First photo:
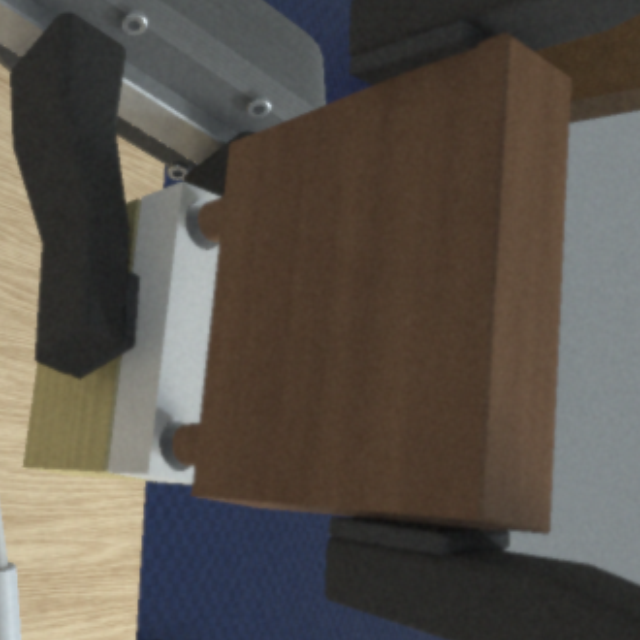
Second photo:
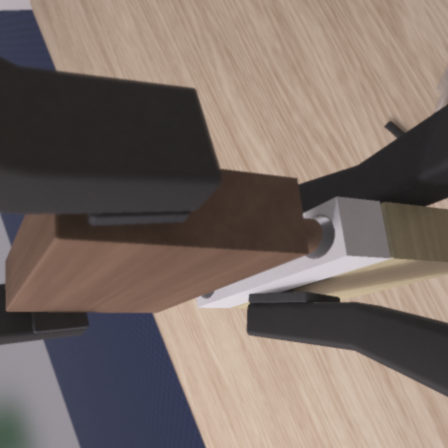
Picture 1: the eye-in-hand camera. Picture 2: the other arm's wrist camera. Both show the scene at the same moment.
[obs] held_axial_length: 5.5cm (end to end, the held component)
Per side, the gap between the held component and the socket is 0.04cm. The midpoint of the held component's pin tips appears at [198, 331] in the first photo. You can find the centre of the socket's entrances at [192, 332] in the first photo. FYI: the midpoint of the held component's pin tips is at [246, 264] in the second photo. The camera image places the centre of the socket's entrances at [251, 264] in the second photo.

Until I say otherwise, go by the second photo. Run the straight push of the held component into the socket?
Yes. It's lined up and straight, so guide it straight in.
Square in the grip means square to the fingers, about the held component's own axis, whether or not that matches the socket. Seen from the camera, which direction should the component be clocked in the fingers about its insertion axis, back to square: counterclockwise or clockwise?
counterclockwise
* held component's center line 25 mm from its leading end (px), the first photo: [319, 313]
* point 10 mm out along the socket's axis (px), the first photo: [235, 325]
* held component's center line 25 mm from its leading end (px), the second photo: [153, 259]
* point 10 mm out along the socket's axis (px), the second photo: [216, 262]
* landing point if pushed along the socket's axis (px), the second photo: [251, 264]
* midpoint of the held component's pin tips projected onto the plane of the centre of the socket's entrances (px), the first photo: [192, 332]
